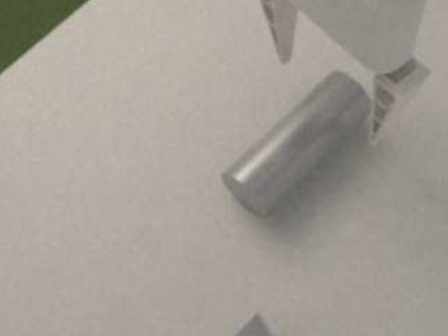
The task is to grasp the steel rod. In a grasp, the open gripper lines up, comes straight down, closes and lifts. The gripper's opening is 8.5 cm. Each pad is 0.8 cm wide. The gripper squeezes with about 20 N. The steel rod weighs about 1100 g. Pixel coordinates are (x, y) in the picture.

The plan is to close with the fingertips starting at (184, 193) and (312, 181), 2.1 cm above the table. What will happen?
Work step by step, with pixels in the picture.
Way in: clear.
The fingers overlap it by 2.0 cm from their tips.
They meet a corner or a slope.
That's too steep for friction to hold.
Answer: It slips out as the fingers close.
